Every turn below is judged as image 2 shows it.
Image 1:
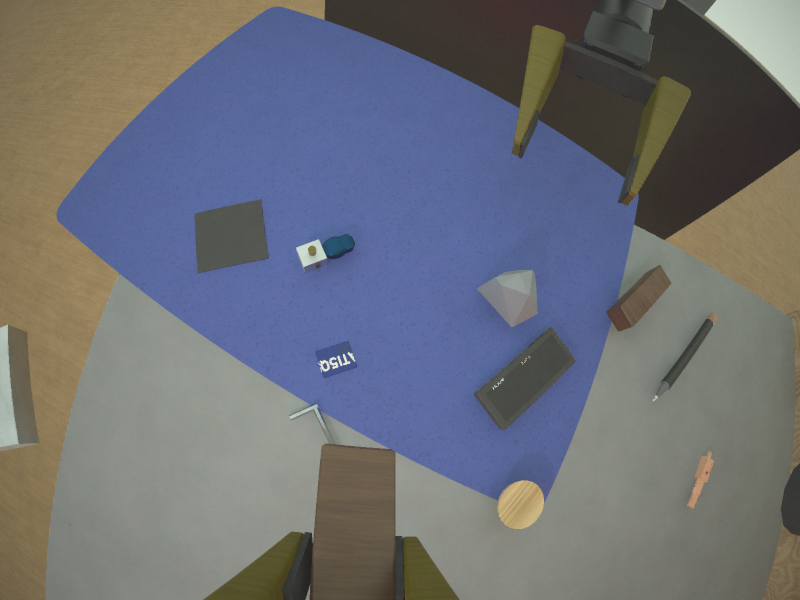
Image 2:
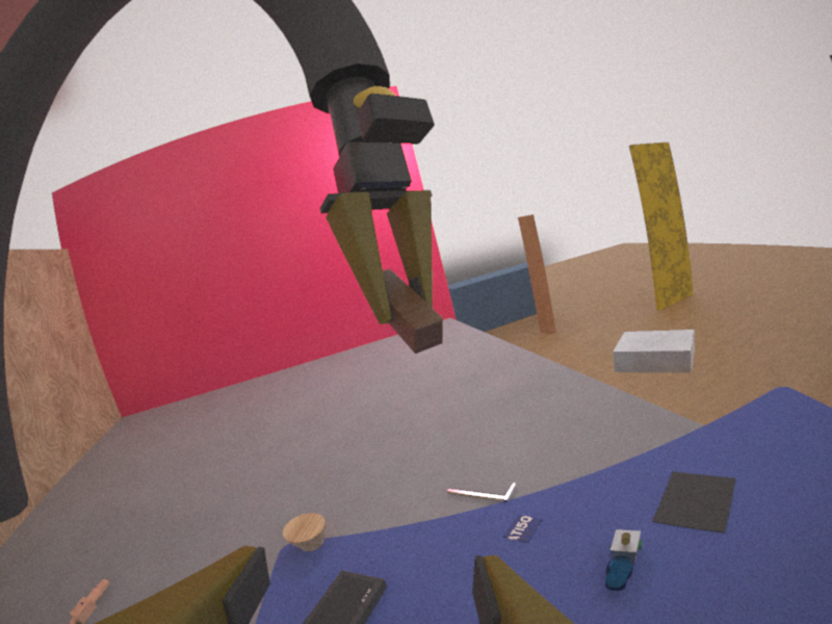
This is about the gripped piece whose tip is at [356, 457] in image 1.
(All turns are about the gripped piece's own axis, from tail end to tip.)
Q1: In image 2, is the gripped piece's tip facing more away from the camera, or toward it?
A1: Toward
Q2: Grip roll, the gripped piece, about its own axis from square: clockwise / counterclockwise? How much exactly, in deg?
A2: Counterclockwise, 10°
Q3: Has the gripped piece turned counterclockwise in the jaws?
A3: Yes
